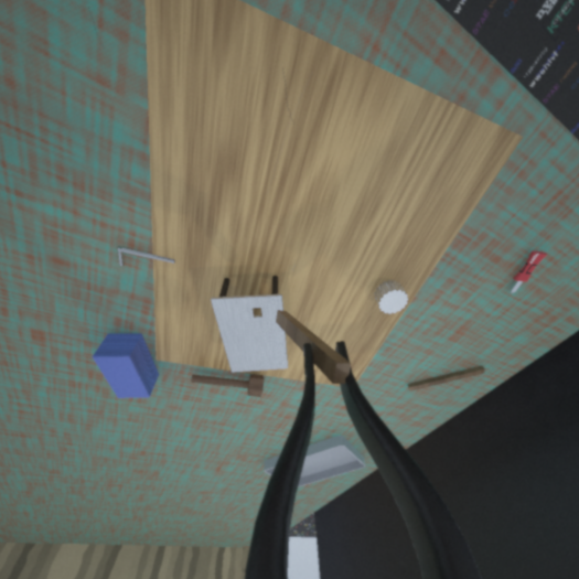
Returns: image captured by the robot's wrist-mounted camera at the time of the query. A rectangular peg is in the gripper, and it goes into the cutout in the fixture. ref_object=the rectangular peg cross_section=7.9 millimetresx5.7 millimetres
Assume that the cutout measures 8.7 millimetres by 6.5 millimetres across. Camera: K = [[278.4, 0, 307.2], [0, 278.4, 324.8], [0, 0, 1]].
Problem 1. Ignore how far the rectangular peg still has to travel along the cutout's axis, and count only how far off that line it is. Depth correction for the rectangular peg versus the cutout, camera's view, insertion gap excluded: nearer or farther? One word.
farther

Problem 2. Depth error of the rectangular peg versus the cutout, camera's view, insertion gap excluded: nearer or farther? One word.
nearer

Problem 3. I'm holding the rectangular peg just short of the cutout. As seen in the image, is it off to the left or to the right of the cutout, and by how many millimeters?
To the right, 15.7 mm

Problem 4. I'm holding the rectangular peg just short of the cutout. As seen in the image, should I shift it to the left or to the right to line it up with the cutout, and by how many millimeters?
To the left, 15.7 mm

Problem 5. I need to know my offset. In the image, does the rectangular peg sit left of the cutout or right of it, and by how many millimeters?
Right of it, 15.7 mm

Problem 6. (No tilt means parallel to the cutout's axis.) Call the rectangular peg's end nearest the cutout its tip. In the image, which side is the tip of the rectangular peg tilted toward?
Left

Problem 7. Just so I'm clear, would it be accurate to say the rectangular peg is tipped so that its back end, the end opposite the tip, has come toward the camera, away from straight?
Yes

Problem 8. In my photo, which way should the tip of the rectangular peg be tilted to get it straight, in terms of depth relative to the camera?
Toward the camera
